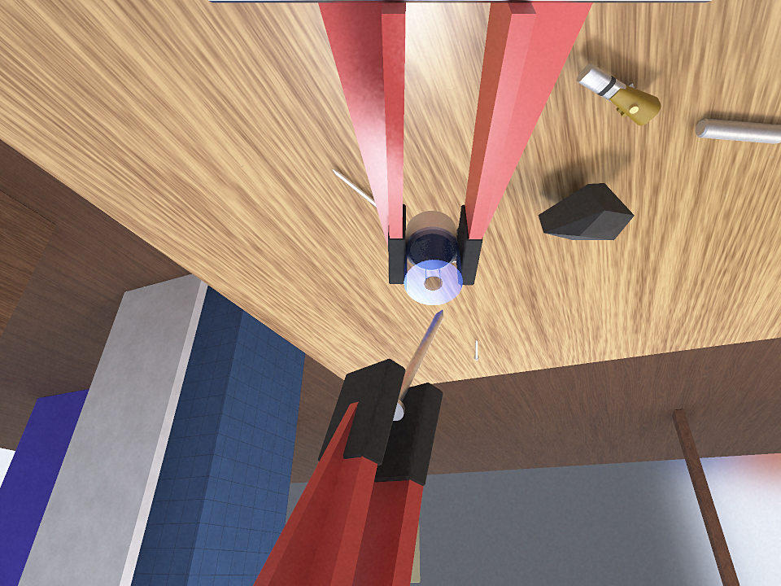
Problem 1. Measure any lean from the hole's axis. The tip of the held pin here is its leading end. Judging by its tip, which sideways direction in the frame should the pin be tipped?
Left
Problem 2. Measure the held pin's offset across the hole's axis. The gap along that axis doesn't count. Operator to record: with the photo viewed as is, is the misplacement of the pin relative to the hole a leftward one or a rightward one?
Rightward
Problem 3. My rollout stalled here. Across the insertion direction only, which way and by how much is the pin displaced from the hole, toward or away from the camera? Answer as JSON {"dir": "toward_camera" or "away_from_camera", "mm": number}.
{"dir": "away_from_camera", "mm": 2.6}
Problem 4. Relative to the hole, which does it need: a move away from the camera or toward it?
toward
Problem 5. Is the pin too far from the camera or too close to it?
Too far from the camera, by 2.6 mm.
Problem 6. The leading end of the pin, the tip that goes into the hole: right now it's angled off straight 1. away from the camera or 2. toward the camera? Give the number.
1
